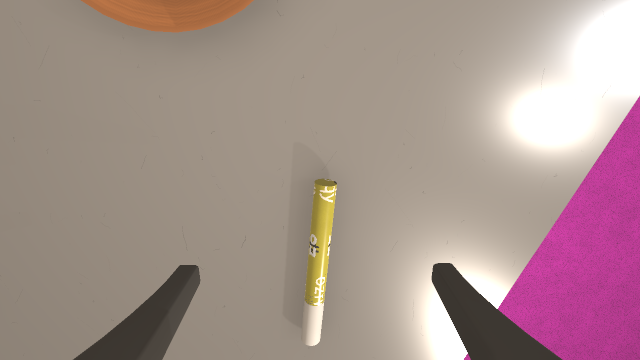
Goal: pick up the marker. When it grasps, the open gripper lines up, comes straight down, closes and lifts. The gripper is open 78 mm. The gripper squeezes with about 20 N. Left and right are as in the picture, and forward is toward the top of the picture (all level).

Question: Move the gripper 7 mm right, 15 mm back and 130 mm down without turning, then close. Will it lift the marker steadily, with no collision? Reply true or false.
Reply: true
